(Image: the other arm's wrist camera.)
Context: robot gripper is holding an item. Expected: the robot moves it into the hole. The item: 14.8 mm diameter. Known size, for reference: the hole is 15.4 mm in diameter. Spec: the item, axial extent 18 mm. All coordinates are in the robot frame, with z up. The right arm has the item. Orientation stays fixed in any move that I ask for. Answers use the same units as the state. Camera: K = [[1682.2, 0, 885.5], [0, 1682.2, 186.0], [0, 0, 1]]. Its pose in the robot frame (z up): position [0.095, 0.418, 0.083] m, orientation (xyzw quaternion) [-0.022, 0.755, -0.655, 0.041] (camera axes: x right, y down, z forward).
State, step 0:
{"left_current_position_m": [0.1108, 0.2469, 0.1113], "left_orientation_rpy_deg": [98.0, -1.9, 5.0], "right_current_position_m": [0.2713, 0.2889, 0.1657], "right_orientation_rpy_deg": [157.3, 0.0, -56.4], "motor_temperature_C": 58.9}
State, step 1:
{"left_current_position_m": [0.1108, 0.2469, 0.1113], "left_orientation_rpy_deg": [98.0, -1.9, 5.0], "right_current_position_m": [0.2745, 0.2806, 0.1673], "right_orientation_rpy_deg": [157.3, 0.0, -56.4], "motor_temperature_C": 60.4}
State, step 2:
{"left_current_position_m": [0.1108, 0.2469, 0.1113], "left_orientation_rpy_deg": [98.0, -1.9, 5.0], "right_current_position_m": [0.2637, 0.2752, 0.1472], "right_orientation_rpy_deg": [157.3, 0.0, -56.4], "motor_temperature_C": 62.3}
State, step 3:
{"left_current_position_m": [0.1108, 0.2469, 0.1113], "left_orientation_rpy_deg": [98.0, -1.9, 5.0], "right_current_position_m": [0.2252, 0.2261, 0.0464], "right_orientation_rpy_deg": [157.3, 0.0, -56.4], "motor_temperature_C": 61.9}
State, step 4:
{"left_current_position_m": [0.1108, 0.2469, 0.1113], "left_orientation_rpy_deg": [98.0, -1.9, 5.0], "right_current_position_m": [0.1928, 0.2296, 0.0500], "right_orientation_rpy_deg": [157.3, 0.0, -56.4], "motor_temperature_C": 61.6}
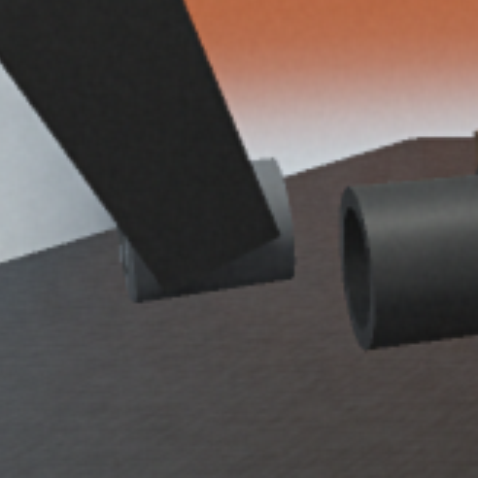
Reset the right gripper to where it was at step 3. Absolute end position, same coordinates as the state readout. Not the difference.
[0.2252, 0.2261, 0.0464]
